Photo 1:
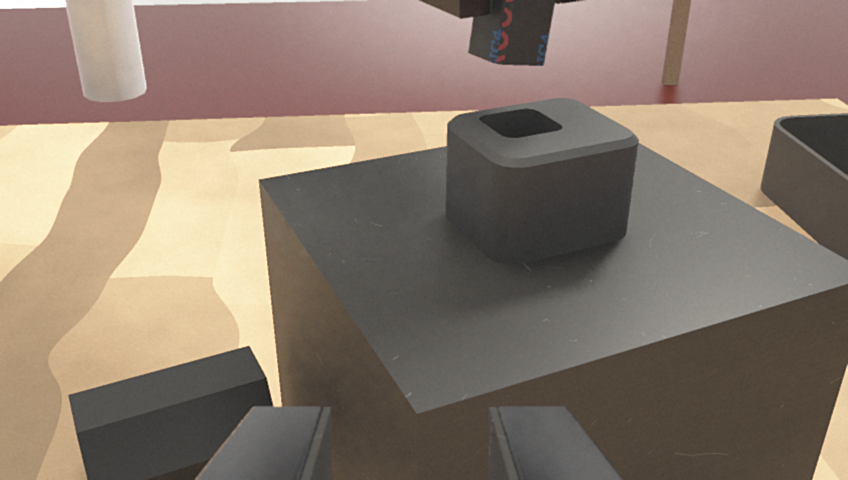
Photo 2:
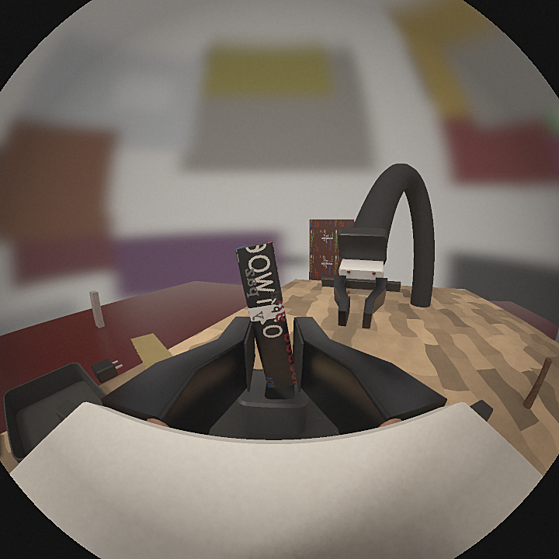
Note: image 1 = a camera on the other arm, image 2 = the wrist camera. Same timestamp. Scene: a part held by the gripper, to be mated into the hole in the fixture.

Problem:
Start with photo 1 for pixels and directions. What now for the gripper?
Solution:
Tilt the part's top 6° to the left and 8° toward the viewer, pivoting on its lower end. Turn it 3° clockwise, as seen from its top. Shift the part 4.5 mm to the right and 5.0 mm toward the viewer. Then guide it straight in.
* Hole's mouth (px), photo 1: (520, 122)
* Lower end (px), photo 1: (505, 59)
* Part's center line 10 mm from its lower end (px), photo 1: (512, 17)
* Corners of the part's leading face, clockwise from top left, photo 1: (464, 51), (513, 53), (548, 66), (496, 64)
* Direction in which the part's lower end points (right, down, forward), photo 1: [-0.12, 0.92, 0.37]
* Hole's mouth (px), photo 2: (279, 390)
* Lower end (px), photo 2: (281, 377)
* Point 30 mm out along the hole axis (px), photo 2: (279, 346)
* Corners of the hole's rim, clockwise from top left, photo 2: (266, 381), (294, 381), (294, 399), (263, 399)
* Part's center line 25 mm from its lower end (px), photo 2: (273, 337)
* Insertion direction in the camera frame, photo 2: [0.01, 0.99, 0.16]
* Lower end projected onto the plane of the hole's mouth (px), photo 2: (281, 397)
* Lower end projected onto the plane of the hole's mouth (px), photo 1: (502, 115)

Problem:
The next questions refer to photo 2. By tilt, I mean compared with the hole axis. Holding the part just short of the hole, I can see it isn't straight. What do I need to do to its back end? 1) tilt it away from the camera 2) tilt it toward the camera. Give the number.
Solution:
1

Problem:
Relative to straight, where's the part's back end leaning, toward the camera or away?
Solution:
It's leaning toward the camera.
